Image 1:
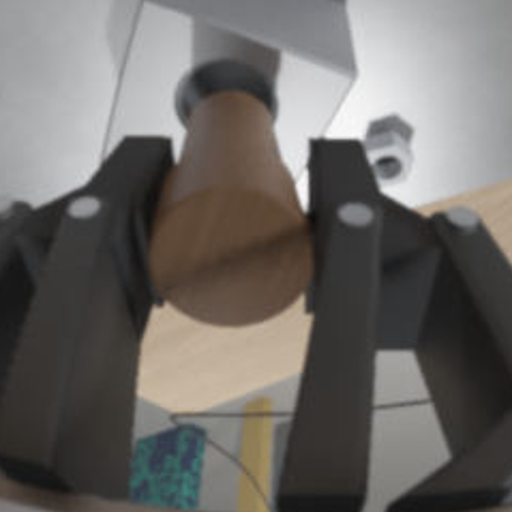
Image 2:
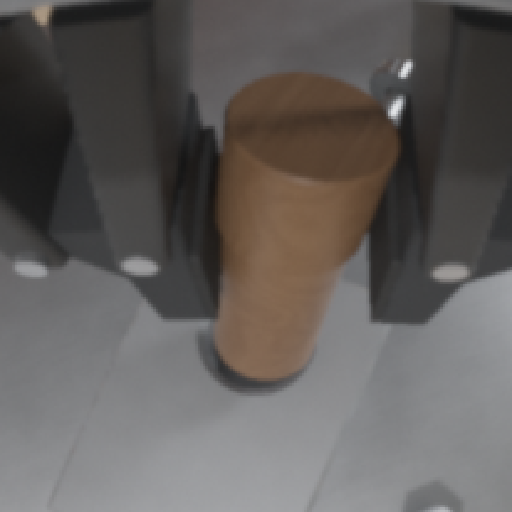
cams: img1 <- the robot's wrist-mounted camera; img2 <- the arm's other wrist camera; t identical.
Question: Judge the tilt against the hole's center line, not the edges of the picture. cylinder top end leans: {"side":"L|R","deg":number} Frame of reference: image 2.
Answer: {"side":"R","deg":8}

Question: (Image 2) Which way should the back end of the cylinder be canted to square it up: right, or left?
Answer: It should be canted left.

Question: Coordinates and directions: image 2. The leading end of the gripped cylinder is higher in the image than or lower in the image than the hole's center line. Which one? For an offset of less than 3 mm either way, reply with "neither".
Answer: neither

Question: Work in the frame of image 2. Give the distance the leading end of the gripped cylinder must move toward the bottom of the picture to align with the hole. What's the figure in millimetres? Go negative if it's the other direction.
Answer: -2.0

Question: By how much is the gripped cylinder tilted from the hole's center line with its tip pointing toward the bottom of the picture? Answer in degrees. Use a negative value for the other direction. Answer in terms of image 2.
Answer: 16

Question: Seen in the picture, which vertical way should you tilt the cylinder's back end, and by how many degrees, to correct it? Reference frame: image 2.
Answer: Down, 16°
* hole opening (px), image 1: (225, 106)
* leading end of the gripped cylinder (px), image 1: (230, 133)
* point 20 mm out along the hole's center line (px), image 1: (214, 151)
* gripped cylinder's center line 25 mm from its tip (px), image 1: (230, 172)
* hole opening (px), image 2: (256, 336)
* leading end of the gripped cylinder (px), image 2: (264, 334)
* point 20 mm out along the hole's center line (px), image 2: (251, 312)
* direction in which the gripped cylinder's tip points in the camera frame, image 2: [-0.18, 0.43, 0.89]
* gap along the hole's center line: 9.8 mm
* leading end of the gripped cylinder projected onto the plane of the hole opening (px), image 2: (266, 344)
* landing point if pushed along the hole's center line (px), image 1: (235, 112)
